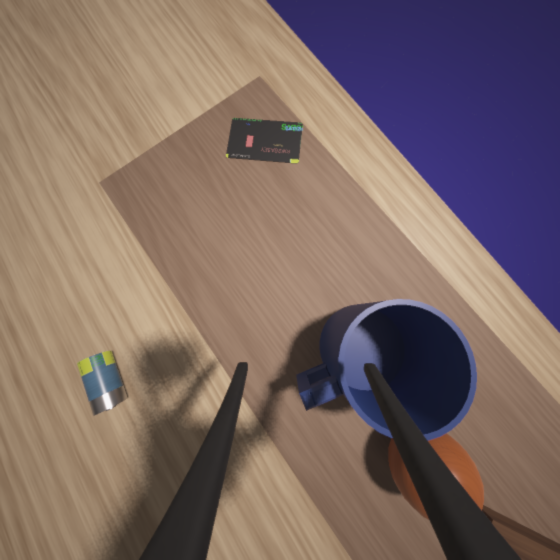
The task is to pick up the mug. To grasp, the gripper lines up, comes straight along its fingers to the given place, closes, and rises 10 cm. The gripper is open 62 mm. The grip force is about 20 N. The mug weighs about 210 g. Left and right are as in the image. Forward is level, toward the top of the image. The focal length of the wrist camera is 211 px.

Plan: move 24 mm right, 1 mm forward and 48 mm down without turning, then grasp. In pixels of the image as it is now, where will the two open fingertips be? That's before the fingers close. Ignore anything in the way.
(290, 349) and (372, 349)

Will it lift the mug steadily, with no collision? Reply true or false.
true

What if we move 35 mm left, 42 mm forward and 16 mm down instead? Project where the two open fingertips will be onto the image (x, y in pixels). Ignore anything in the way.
(200, 291) and (295, 291)

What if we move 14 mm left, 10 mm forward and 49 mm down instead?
(241, 336) and (321, 337)

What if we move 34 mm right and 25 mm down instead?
(306, 356) and (402, 357)

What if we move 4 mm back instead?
(247, 372) and (364, 374)

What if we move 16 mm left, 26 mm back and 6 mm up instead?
(213, 422) and (338, 424)

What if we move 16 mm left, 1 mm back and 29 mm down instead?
(232, 356) and (324, 356)

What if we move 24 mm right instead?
(292, 366) and (410, 367)

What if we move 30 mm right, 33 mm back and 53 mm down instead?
(298, 393) and (381, 394)
